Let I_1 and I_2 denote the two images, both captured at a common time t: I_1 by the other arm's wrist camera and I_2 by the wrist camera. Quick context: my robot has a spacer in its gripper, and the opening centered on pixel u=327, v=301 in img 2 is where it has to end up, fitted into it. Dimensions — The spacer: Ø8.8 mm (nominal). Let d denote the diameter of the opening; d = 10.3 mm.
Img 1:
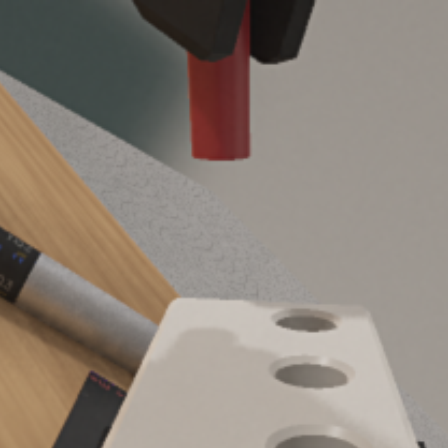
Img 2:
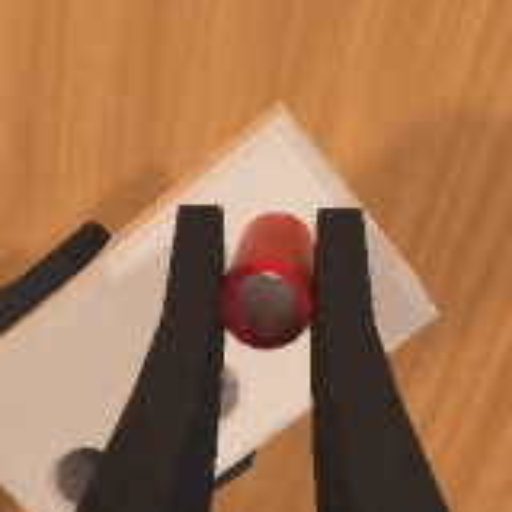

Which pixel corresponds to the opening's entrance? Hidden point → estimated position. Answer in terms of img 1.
(306, 319)

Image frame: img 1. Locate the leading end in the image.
(221, 156)

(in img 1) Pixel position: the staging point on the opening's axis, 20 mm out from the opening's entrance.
(316, 188)

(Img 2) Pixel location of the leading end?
(276, 250)

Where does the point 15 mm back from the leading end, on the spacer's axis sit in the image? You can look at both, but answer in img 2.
(269, 283)

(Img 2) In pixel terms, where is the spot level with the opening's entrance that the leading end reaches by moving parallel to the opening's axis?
(276, 211)

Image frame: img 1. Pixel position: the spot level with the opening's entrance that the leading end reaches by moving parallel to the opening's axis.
(220, 311)

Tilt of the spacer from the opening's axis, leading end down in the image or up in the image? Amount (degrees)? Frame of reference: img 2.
0°

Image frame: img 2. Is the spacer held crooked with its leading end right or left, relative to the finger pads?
Right

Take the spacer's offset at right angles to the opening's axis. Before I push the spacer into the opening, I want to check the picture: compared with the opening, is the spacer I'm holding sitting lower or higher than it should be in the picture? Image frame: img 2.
higher

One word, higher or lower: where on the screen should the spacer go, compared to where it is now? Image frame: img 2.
lower

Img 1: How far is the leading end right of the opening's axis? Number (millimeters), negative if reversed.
-14.6
